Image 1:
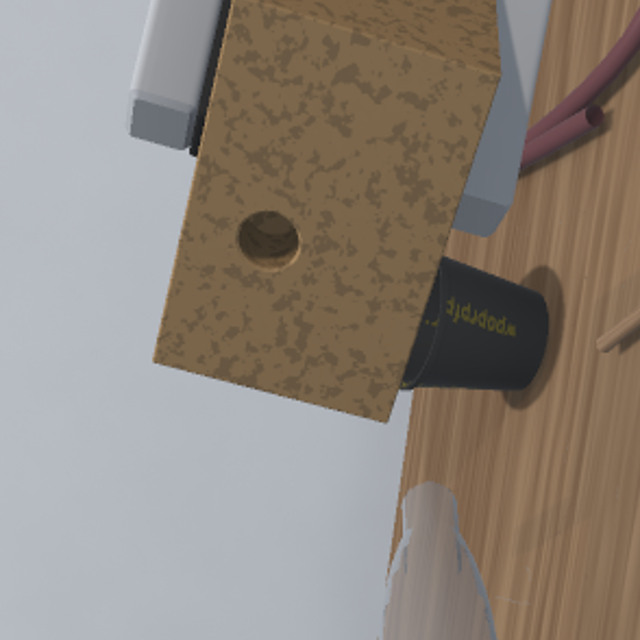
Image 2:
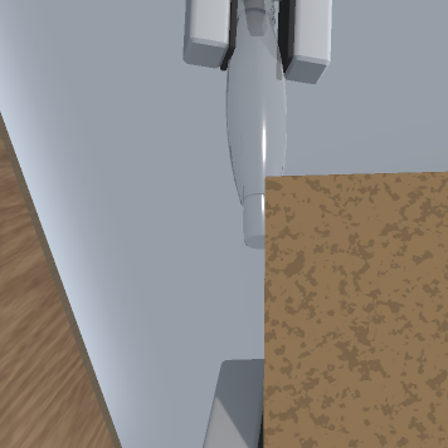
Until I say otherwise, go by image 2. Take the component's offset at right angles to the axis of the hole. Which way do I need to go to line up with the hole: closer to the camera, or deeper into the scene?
Closer to the camera.
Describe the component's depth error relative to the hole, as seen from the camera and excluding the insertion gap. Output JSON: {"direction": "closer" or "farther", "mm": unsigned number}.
{"direction": "farther", "mm": 19.0}
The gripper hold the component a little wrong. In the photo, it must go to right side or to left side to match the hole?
Right side
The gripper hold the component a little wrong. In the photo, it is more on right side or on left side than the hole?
Left side
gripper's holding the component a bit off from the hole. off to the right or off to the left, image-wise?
to the left
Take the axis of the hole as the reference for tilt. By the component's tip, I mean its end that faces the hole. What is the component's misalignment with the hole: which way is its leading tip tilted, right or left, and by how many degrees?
Right, 2 degrees
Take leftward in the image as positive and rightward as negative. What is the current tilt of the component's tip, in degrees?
-2°
